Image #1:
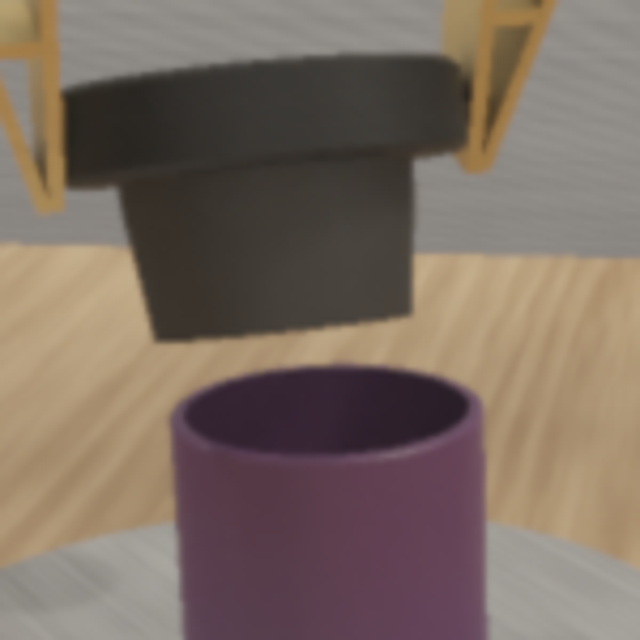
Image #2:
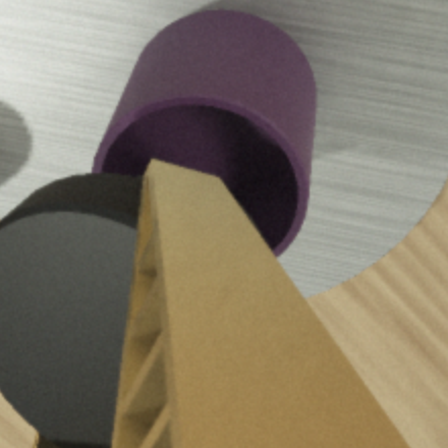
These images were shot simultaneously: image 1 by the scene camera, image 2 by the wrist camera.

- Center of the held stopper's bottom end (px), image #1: (284, 328)
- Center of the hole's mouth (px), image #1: (327, 408)
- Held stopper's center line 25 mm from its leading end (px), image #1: (259, 115)
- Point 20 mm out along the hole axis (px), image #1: (321, 246)
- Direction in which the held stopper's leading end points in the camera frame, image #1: [0.10, 0.99, 0.09]
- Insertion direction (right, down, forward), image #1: [0.00, 0.95, 0.32]
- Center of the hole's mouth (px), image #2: (196, 195)
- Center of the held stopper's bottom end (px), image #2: (180, 255)
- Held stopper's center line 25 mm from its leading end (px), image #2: (114, 337)
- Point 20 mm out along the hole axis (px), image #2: (178, 265)
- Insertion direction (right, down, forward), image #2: [0.21, -0.63, 0.75]
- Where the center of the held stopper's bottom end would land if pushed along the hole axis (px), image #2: (190, 219)
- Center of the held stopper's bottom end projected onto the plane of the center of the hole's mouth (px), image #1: (288, 415)

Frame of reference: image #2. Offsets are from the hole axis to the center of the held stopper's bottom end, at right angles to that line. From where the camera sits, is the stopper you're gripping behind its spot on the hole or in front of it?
Behind

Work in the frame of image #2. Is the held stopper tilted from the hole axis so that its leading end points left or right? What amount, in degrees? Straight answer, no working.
Right, 14°

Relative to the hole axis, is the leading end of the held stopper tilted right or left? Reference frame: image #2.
Right
